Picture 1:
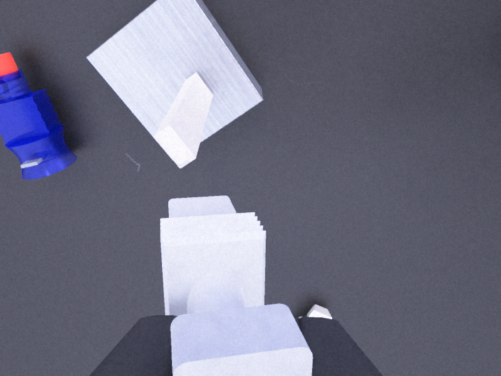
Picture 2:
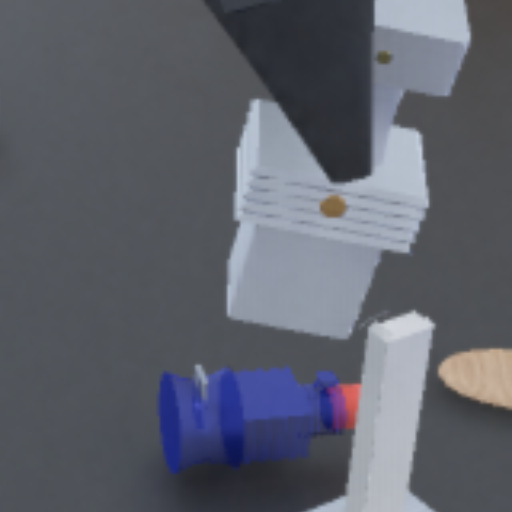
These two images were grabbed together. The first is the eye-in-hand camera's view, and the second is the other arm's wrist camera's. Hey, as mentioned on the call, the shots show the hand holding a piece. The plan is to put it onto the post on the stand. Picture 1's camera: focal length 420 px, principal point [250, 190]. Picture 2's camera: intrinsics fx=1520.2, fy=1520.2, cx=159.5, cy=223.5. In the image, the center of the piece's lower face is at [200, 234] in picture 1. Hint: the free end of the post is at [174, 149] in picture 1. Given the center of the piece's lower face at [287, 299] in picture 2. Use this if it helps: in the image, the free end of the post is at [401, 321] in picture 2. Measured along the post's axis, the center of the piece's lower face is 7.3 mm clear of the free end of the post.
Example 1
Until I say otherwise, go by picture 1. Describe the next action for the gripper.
Tilt the piece's back end 8.1 degrees to the left and 11.6 degrees further from the camera, pivoting on its leading end. Turn it 36.0 degrees anticlockwise, as seen from its back end. Shift the piece 0.012 m to the left and 0.019 m nearer to the camera. Then guide it straight on.
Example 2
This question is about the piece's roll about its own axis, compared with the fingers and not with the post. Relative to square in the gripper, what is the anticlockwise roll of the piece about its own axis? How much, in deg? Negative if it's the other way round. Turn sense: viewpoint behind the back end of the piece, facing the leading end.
0.9
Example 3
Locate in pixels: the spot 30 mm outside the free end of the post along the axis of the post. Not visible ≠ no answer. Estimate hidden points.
[151, 205]
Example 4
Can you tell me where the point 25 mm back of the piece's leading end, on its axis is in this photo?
[211, 282]
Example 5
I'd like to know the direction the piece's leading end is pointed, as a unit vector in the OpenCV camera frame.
[-0.20, -0.31, 0.93]
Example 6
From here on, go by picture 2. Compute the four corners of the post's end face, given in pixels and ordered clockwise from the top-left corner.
[371, 322], [414, 307], [431, 319], [388, 334]
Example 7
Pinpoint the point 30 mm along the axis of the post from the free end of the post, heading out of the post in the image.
[423, 172]
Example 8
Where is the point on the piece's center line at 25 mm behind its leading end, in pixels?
[325, 189]
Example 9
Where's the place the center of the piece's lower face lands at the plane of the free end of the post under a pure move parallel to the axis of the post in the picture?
[284, 334]
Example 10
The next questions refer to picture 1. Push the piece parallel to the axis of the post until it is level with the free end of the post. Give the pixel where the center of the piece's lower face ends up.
[202, 220]
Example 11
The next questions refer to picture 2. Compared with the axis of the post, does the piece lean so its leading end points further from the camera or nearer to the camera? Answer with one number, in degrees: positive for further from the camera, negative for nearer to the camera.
9.8
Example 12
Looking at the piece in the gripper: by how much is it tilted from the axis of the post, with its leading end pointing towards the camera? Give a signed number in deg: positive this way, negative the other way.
-9.8
